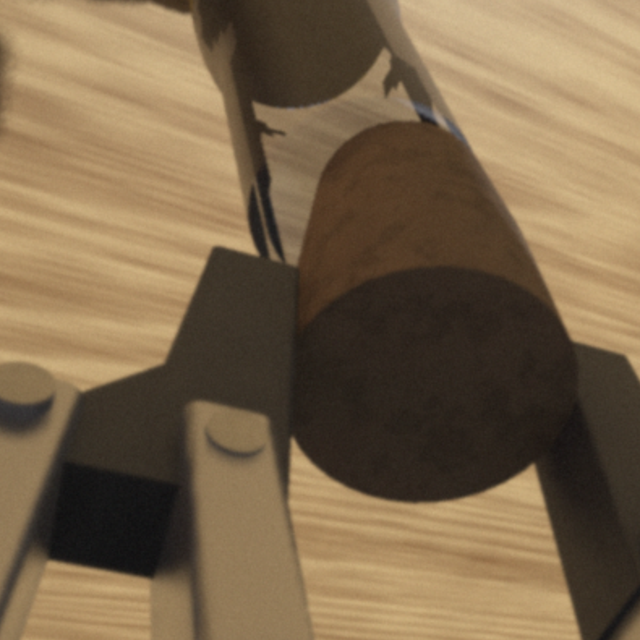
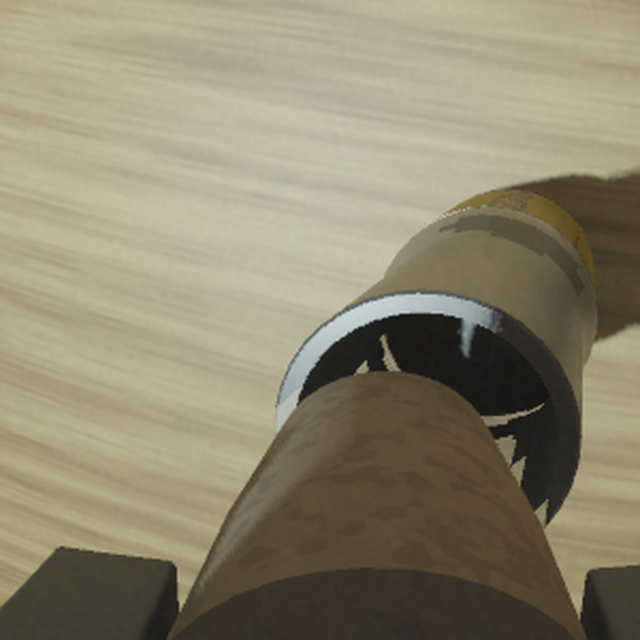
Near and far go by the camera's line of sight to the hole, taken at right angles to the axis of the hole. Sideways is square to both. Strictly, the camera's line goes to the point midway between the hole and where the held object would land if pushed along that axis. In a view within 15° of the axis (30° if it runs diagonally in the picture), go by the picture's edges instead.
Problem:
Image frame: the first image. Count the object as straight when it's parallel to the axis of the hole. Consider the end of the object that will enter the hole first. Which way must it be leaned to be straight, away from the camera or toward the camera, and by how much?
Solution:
Toward the camera, 10°
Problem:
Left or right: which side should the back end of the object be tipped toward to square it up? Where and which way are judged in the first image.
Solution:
Right
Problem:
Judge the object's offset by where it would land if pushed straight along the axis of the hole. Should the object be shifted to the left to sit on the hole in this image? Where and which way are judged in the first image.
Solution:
Yes
